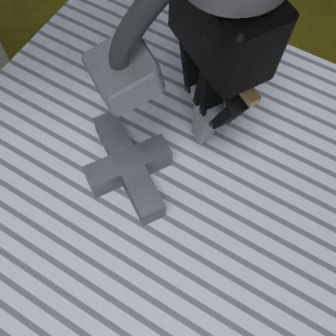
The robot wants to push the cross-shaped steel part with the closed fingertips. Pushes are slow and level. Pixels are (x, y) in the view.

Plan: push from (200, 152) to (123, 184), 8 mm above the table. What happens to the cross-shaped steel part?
It slides, and turns clockwise by about 20° (seen from above).
